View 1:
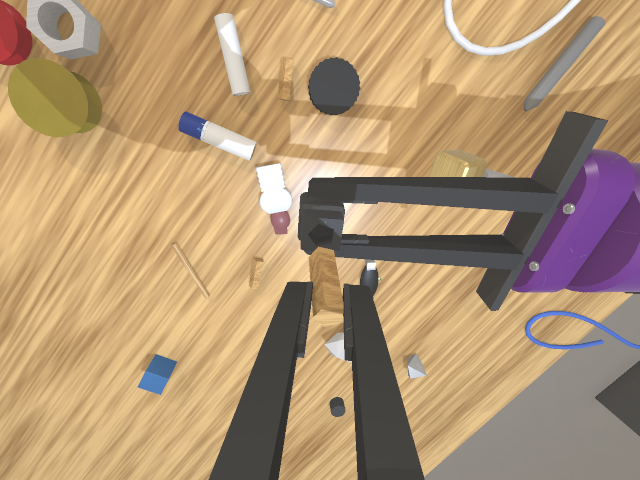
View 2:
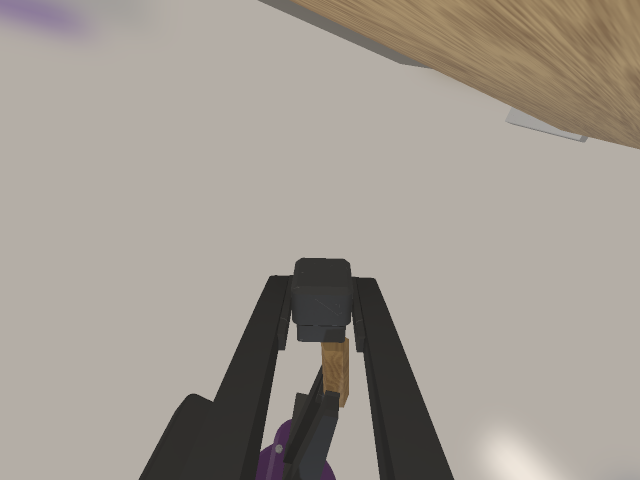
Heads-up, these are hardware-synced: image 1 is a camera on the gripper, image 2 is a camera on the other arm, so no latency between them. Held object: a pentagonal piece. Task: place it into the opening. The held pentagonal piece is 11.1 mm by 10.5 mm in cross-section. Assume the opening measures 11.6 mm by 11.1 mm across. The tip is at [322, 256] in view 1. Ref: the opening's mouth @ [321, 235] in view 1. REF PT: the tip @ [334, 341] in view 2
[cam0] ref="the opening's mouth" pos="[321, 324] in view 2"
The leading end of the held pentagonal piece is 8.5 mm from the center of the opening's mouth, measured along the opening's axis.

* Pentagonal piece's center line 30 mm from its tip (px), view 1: [329, 312]
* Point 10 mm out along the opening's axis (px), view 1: [322, 248]
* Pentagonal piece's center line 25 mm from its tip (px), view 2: [335, 386]
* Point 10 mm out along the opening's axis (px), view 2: [320, 343]
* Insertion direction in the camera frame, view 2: [0.02, -0.88, -0.48]
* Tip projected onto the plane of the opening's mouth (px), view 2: [335, 325]
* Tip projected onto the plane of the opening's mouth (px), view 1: [321, 245]

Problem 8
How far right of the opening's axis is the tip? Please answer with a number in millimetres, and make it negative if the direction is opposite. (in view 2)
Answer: 5.3

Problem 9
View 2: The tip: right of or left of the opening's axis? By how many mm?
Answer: Right, 5.3 mm

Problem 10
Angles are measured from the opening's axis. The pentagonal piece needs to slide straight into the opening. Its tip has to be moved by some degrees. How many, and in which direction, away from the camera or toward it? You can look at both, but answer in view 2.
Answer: 3 degrees, toward the camera.

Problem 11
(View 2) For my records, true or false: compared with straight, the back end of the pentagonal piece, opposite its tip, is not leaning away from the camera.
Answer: True

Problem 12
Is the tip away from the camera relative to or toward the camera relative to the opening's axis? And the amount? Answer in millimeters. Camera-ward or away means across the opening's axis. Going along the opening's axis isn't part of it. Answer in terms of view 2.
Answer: Toward, 0.3 mm

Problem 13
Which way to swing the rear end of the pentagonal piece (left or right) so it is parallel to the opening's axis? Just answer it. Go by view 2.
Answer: Left
